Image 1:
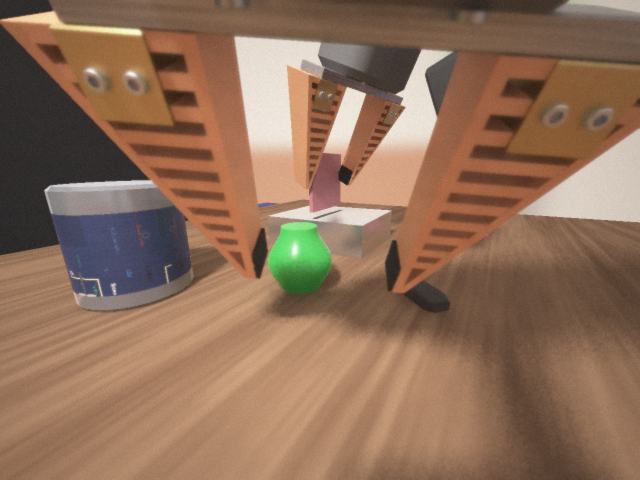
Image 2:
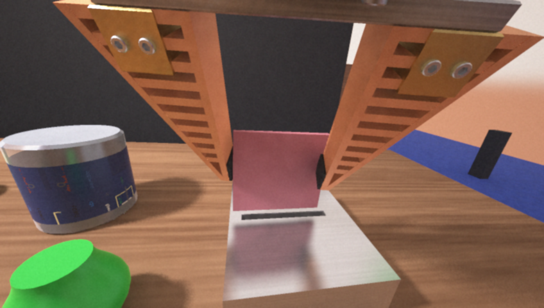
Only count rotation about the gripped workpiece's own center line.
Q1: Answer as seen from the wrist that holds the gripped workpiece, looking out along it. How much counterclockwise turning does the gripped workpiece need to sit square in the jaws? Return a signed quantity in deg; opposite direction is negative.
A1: -12.9
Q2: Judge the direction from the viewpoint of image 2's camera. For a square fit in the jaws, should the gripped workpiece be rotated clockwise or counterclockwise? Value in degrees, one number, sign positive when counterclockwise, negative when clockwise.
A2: -12.9
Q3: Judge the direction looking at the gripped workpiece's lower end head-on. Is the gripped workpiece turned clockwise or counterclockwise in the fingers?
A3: Clockwise
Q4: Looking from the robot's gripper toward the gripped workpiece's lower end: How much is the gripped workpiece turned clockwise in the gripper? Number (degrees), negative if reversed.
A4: -12.9
